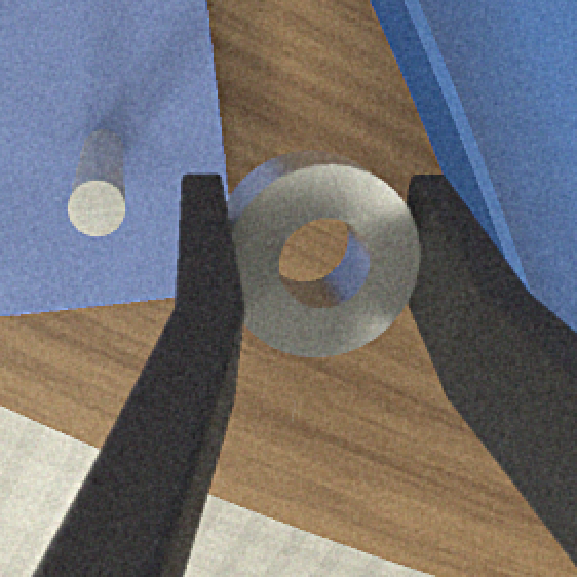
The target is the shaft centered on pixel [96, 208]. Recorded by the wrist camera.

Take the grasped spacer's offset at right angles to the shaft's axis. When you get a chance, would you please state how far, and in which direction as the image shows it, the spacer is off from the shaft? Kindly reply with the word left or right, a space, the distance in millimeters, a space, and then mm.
right 27.1 mm

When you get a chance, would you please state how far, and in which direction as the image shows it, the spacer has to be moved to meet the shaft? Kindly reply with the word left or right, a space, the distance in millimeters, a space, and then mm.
left 27.1 mm

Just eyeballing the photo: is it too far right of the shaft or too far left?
It's too far right.

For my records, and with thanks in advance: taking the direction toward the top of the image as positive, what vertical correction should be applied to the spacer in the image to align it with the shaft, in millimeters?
+4.0 mm

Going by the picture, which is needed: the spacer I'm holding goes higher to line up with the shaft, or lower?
higher

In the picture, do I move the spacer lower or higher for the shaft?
Move it higher in the picture.
